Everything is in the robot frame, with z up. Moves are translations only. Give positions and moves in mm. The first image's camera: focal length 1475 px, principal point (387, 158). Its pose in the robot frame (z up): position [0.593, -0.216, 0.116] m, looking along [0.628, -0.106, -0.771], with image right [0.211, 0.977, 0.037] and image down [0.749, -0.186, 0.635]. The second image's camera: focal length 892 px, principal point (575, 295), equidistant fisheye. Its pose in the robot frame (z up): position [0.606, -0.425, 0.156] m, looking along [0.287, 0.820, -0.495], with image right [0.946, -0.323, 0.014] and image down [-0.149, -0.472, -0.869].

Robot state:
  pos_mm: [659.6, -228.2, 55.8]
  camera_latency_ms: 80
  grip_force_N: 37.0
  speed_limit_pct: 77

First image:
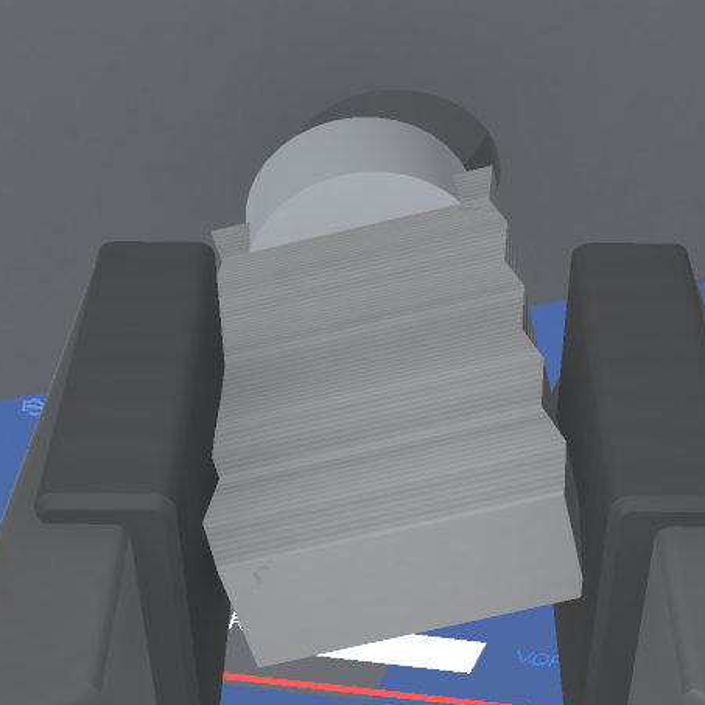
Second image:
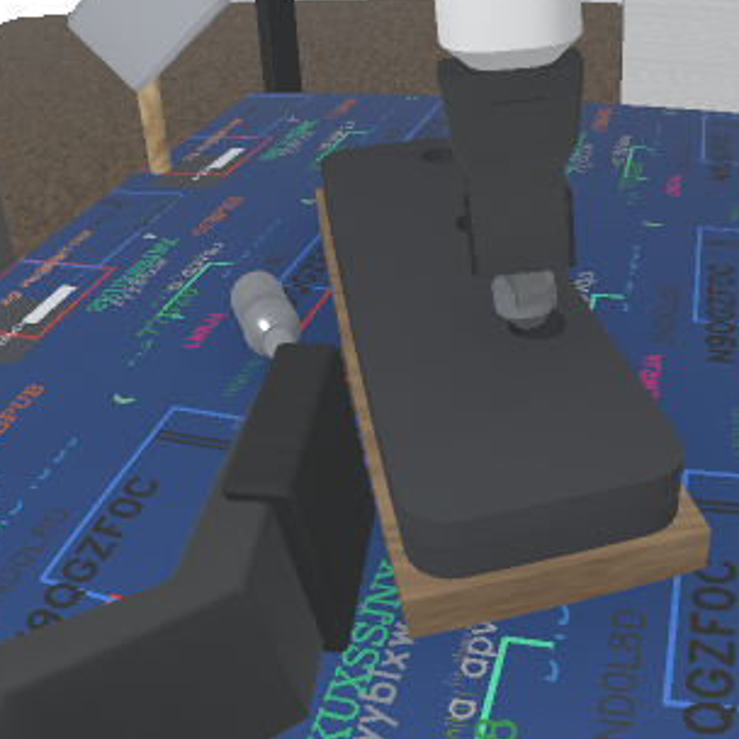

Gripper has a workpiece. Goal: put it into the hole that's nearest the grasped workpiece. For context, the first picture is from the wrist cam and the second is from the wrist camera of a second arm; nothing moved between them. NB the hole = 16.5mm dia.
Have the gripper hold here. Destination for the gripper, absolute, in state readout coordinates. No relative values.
[659.6, -228.2, 55.8]

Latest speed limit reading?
77%
